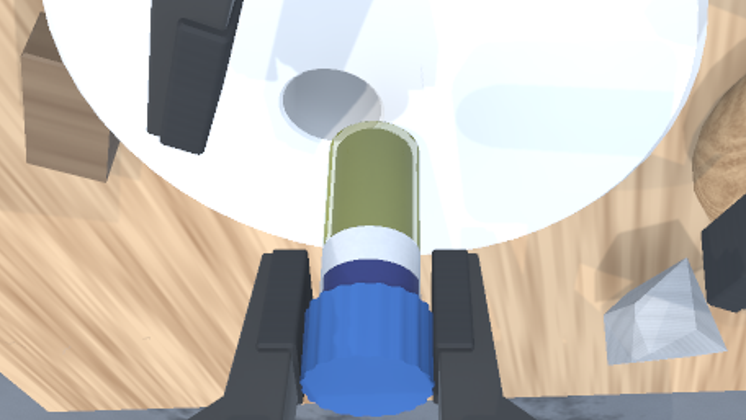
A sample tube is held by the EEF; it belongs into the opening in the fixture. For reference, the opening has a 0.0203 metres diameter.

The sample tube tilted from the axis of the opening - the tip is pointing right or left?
Left
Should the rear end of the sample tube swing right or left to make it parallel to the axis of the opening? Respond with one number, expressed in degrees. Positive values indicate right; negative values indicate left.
-4
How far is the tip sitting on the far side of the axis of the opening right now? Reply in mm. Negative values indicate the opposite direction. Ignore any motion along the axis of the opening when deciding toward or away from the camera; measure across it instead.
-1.6
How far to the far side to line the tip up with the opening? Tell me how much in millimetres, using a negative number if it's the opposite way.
1.6
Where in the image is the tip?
(374,149)
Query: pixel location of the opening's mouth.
(331,109)
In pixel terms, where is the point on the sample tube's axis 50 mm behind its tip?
(367,372)
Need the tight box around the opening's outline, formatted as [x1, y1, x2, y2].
[282, 71, 380, 143]
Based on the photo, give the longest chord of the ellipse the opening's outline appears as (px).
100 px
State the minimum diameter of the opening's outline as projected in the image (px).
70 px
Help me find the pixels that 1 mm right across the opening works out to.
4.9
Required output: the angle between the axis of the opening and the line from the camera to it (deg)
46°
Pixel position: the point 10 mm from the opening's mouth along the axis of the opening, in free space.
(326,145)
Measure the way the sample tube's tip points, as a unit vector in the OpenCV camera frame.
[0.00, -0.84, 0.54]
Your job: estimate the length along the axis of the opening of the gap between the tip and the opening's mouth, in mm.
10.6 mm
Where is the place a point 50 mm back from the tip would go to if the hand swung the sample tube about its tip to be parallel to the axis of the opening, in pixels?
(348,371)
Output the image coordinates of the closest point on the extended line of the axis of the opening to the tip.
(325,147)
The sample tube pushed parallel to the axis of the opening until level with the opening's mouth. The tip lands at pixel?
(379,110)
